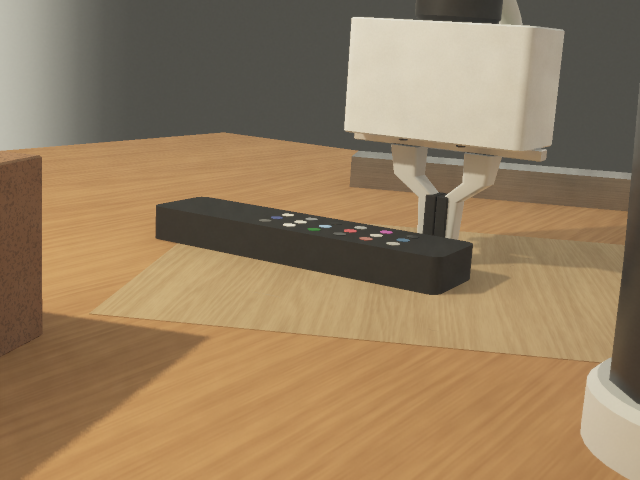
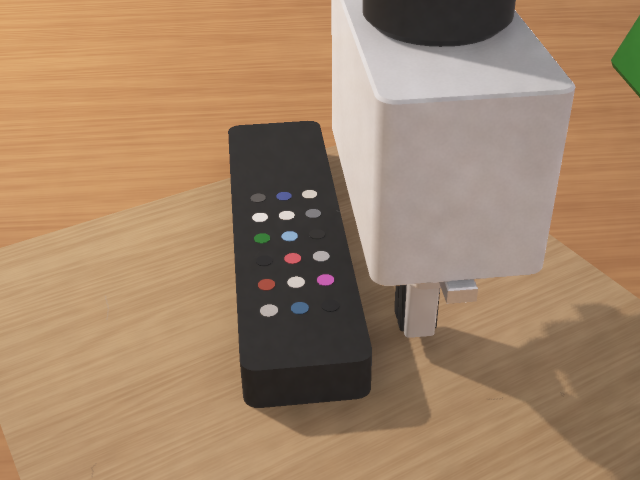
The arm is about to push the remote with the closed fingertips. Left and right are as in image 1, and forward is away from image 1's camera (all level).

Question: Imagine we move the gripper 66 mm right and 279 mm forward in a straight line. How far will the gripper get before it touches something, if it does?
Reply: About 237 mm
